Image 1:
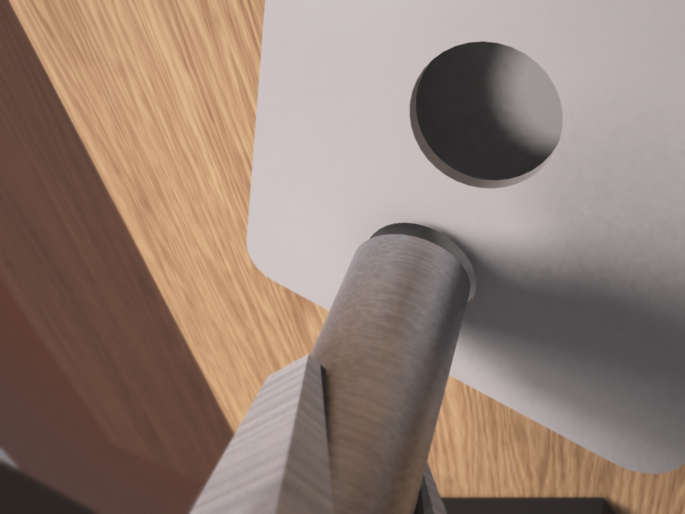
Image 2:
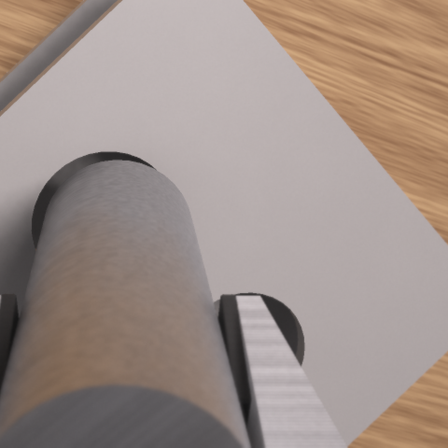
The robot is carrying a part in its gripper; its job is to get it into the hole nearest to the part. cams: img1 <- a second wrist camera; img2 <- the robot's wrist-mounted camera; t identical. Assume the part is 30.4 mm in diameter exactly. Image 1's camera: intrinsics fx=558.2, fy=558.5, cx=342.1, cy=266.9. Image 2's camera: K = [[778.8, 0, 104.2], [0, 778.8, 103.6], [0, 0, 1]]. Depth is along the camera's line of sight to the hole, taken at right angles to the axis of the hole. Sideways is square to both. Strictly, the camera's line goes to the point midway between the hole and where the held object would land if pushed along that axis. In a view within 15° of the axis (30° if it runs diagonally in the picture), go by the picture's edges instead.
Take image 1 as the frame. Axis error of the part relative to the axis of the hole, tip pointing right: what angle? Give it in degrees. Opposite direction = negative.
-10
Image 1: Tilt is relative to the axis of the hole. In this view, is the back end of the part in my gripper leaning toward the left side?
No
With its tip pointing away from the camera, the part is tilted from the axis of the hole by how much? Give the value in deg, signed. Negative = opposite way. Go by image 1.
-6
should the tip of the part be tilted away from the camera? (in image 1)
yes
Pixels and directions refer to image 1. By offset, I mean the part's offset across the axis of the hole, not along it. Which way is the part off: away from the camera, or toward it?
toward
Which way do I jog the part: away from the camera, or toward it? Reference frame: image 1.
away
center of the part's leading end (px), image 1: (409, 277)
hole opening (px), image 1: (418, 272)
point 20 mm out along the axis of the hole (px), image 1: (386, 323)
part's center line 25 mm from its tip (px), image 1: (381, 360)
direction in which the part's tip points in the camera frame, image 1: [0.33, -0.74, 0.59]
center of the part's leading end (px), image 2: (118, 231)
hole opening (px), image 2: (105, 222)
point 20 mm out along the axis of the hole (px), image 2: (126, 260)
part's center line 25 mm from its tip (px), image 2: (118, 287)
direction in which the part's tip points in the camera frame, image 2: [0.02, -0.22, 0.97]
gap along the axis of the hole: 4.3 mm
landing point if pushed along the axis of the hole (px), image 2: (113, 224)
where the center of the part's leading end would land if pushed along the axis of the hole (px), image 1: (416, 267)
